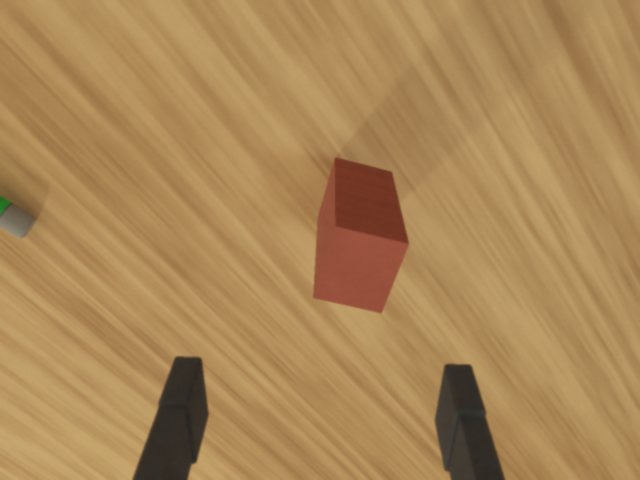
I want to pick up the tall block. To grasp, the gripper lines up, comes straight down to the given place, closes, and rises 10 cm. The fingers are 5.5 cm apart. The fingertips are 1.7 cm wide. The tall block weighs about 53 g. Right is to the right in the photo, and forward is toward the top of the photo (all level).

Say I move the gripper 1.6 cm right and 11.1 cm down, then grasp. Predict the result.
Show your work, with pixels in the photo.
Open fingertips: (298, 191) and (432, 194)
Their height above the table: 3.1 cm
Way in: clear.
The fingers overlap it by 3.5 cm from their tips.
Width at the pads: 2.9 cm
Once gripped, the pads press on it about 5° from head-on.
Weight: about 53 g
Center of mass: (356, 228), 1.4 cm horizontally from the middle of where it's gripped
The pads can hold that.
Answer: It's held firmly, and lifts cleanly.

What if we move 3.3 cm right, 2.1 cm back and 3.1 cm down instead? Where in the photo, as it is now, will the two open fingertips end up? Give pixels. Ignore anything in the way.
(341, 362) and (522, 367)

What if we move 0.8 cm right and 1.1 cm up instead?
(231, 423) and (483, 430)

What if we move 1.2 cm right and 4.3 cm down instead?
(273, 283) and (453, 288)

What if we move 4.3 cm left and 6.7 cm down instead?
(121, 241) and (280, 245)

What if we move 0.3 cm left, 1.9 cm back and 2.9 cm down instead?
(222, 362) and (405, 367)

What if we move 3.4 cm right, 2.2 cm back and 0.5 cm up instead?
(347, 470) and (570, 476)

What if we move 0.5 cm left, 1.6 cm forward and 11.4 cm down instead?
(246, 149) and (382, 152)
